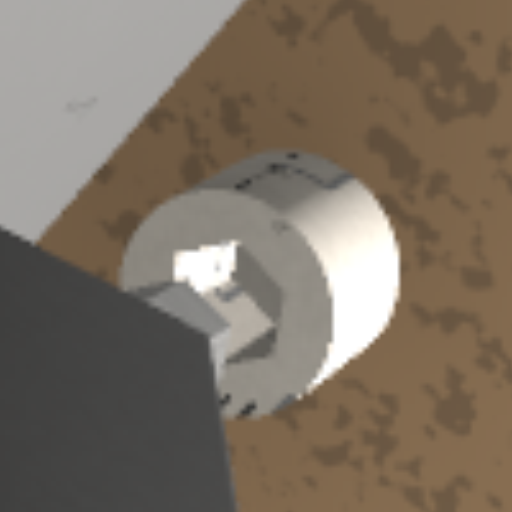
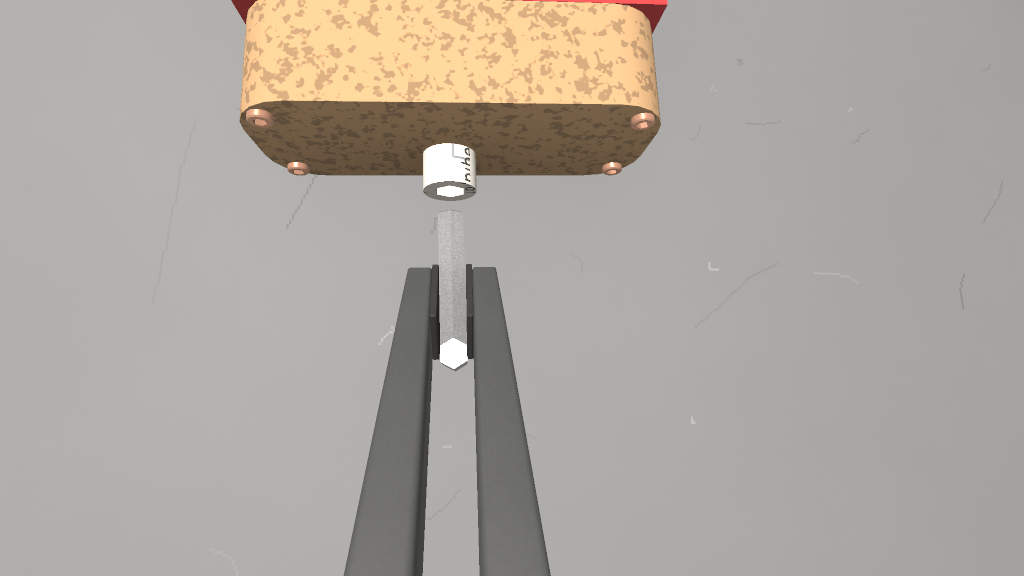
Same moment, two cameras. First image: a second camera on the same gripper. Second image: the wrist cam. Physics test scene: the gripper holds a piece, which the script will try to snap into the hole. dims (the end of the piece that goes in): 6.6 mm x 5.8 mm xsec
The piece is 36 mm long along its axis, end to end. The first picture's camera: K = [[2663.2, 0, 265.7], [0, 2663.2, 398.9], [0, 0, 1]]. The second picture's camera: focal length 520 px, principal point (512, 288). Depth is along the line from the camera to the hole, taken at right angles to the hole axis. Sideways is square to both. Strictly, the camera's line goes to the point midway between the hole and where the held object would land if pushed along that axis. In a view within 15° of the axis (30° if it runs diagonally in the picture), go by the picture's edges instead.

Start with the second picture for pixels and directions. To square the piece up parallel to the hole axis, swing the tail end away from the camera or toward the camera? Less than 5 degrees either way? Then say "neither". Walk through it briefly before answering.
If it were straight, the piece would be seen about 71° from end-on
It's seen about 71° from end-on
Its tail end leans 71 - 71 = 0°
Answer: neither
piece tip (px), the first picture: (178, 335)
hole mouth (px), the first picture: (224, 305)
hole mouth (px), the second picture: (450, 191)
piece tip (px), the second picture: (450, 213)
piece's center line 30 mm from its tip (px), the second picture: (453, 343)
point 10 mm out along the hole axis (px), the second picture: (450, 232)
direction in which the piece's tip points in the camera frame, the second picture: [-0.04, -0.98, 0.19]
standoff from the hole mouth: 5.4 mm
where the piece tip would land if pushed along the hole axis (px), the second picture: (450, 191)
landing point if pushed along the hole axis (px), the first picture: (223, 305)
